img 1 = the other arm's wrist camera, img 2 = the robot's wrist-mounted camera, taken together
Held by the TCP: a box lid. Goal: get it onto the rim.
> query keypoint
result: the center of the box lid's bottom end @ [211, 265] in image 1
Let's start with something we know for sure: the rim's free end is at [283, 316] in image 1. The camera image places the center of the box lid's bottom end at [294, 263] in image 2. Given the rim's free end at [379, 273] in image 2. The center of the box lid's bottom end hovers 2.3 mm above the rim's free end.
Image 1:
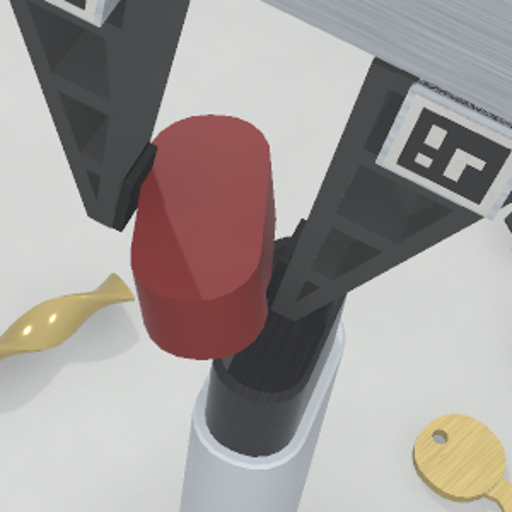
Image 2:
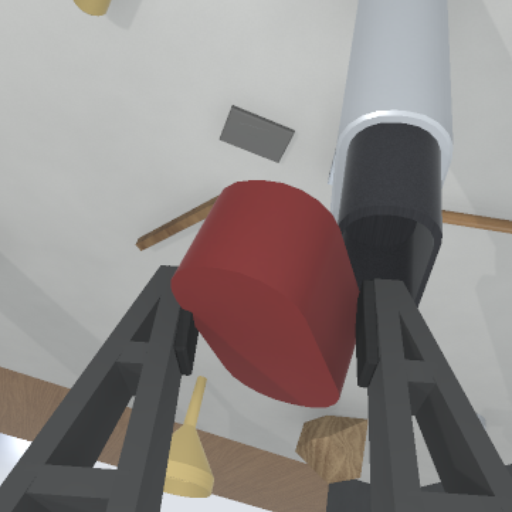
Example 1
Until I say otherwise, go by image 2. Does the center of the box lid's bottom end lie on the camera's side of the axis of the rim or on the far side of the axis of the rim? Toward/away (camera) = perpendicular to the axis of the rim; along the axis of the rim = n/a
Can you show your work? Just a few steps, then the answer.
Image 2: leading end at [294, 263], rim at [379, 273]
Image 1: leading end at [211, 265], rim at [283, 316]
Let g be the gap along the axis, d the offset away from image 2's camera, and s the offset to the right in image 2
s ≈ -14.6 mm
In image 2 it looks -0.6 mm out along the axis: 0.81 g + 0.58 d + 0.05 s = -0.6
In image 1 it looks 5.9 mm out along the axis: 0.54 g - 0.83 d - 0.15 s = 5.9
Solving: g = 2.3 mm, d = -3.0 mm
Answer: Camera's side
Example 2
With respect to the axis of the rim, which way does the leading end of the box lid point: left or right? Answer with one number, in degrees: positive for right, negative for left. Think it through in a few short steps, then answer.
Leading end at [294, 263]
10 mm back along its center line: [274, 311]
If it were straight, that would be at [285, 314]
The difference has a component of 10.9 px left
At about 6.25 px/mm, that's 10.9 / 6.25 = 1.7 mm
Its back end leans asin(1.7 / 10) = 10° that way, so its leading end points right
Answer: 10
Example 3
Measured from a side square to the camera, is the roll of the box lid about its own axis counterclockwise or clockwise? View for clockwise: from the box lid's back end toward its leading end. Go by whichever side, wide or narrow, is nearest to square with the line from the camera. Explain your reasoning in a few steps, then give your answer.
Across its leading end, its midline runs from [241, 258] to [353, 269]
Square to the camera, that would run from [238, 240] to [351, 287]
So it's rolled about 29° counterclockwise
Answer: Counterclockwise
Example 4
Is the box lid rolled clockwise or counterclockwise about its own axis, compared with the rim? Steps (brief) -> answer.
Across its leading end, its midline runs from [241, 258] to [353, 269]
Matched to the rim, that would run from [238, 247] to [354, 280]
So it's rolled about 17° counterclockwise
Answer: Counterclockwise
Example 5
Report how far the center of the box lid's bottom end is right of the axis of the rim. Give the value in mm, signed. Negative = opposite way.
-14.6
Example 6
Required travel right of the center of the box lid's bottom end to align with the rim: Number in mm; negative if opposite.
14.6
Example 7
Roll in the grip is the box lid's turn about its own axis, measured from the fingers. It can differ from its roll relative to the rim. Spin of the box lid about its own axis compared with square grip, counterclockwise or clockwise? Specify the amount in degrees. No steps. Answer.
20° counterclockwise
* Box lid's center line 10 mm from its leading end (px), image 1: [205, 228]
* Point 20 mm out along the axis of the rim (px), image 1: [297, 249]
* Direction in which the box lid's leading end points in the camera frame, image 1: [0.09, 0.62, 0.78]
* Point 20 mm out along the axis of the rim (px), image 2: [372, 380]
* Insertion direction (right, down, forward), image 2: [0.17, -0.78, 0.60]
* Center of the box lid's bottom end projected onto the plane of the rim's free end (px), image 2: [296, 252]
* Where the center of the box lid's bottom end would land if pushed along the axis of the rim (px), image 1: [210, 272]
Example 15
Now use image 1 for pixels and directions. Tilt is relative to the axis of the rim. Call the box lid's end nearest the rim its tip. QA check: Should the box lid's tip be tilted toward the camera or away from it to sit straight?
The tip should be tilted 2° away from the camera.
